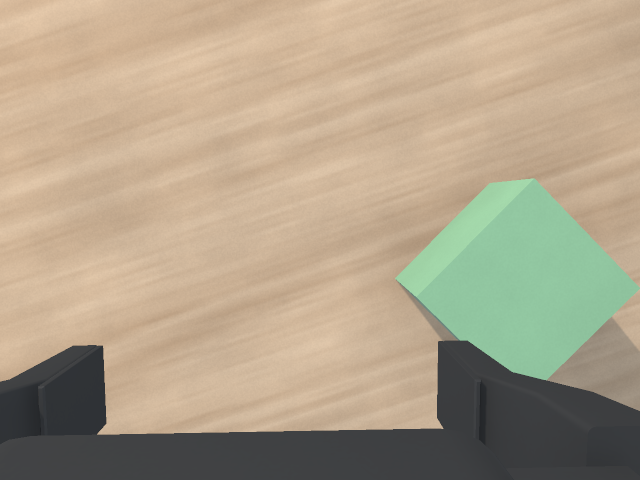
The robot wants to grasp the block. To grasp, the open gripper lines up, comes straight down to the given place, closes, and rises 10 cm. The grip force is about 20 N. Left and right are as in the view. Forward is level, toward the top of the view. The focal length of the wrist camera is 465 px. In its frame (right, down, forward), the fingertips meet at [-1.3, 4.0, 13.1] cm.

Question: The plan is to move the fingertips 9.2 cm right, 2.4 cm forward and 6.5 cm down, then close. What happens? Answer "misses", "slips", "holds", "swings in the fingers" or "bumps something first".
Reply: holds

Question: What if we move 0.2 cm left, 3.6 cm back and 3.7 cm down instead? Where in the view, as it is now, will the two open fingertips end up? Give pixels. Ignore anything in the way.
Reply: [146, 440] and [400, 435]

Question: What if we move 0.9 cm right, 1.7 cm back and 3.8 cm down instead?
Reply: [177, 388] and [432, 384]

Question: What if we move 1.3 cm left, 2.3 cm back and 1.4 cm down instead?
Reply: [83, 438] and [381, 433]

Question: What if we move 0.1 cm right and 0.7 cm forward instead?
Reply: [107, 360] and [440, 355]

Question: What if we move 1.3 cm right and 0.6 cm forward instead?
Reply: [150, 362] and [481, 357]

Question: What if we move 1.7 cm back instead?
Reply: [107, 443] and [435, 437]

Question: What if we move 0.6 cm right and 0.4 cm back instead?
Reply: [129, 396] and [459, 391]
